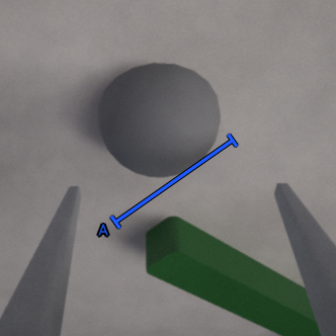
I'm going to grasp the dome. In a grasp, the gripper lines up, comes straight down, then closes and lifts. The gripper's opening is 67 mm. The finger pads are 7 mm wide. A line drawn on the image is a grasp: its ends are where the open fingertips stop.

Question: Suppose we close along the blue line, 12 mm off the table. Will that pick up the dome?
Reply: No
